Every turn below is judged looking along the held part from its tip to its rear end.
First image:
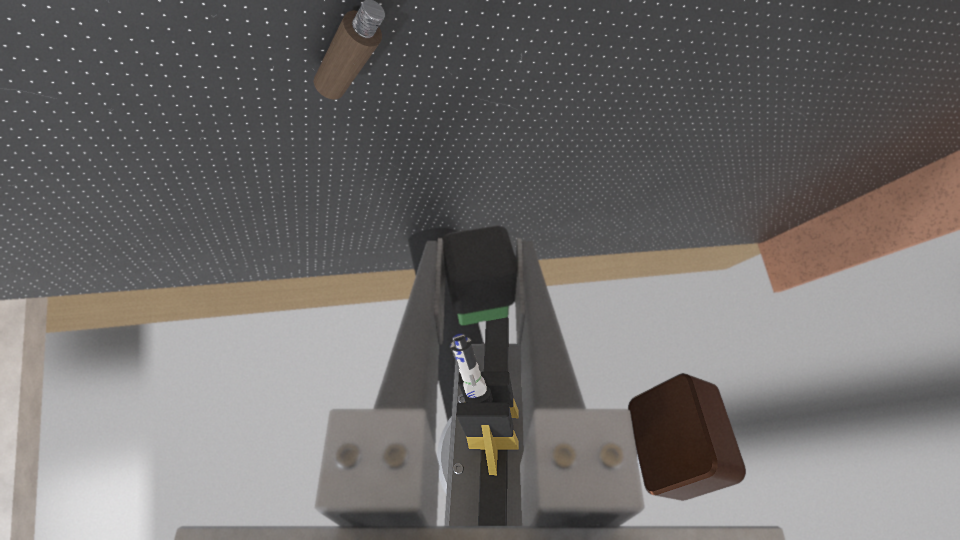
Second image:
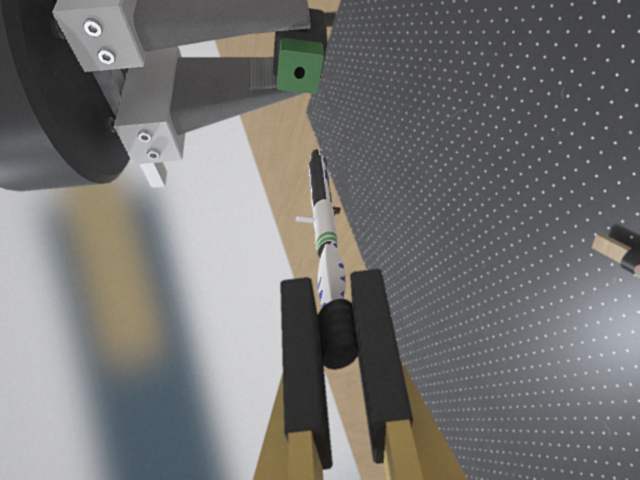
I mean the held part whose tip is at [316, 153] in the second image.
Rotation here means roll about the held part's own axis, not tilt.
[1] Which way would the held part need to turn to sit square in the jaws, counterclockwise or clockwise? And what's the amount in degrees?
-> clockwise, 19°
